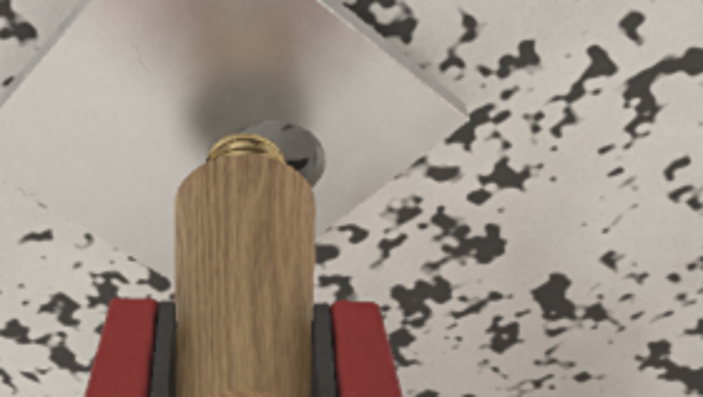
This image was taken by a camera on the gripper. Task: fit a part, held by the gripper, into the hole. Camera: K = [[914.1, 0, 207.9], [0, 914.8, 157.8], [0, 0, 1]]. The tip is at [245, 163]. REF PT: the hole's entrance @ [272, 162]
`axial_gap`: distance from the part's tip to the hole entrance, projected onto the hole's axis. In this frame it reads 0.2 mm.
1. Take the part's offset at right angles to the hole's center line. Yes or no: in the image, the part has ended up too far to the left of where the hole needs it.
Yes
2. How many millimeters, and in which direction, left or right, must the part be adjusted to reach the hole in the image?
5.4 mm, right
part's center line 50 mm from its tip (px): [243, 372]
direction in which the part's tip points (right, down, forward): [0.04, -0.63, 0.77]
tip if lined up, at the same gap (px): [272, 163]
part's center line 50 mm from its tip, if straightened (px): [243, 372]
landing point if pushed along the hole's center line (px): [245, 162]
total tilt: 0.0°
